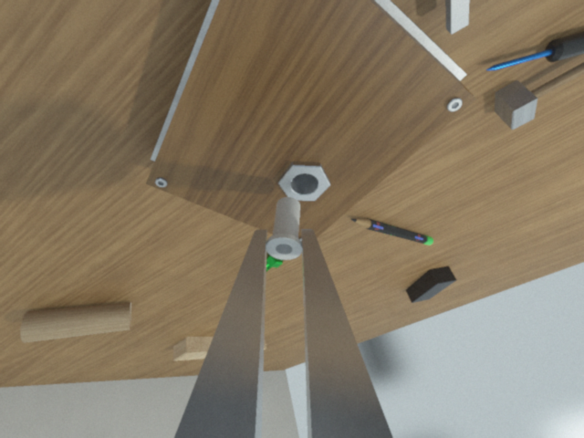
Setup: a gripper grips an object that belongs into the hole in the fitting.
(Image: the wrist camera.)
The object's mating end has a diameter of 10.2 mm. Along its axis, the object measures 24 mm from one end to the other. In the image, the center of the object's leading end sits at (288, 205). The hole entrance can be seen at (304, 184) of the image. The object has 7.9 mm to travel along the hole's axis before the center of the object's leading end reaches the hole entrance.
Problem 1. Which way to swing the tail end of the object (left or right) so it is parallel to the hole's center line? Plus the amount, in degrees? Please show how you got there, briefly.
Leading end at (288, 205)
20 mm back along its center line: (284, 241)
If it were straight, that would be at (288, 242)
The difference has a component of 4.0 px left
At about 2.58 px/mm, that's 4.0 / 2.58 = 1.6 mm
Its tail end leans asin(1.6 / 20) = 5° that way, so its leading end points right
Answer: right, 5°
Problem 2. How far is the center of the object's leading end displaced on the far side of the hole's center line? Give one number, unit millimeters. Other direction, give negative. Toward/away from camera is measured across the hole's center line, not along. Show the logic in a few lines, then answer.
Leading end at (288, 205), hole at (304, 184)
Gap along the axis ≈ 7.9 mm
Pushed straight in, it lands at (288, 193)
Its miss has a component of 7.7 px away from the camera
Scale that way ≈ 1.67 px/mm
Offset = 7.7 / 1.67 = 4.6 mm
Answer: +4.6
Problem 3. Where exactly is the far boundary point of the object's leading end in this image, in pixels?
(289, 213)
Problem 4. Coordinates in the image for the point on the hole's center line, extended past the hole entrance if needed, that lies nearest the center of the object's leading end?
(305, 197)
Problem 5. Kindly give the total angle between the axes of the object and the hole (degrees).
5°
